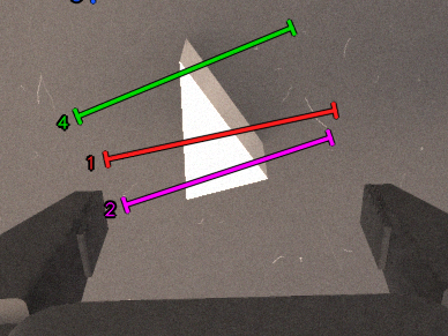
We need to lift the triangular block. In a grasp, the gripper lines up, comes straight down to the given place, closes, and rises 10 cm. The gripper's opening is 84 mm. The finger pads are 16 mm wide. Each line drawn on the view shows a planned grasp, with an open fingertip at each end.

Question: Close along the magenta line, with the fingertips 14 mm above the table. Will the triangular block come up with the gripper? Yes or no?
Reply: Yes
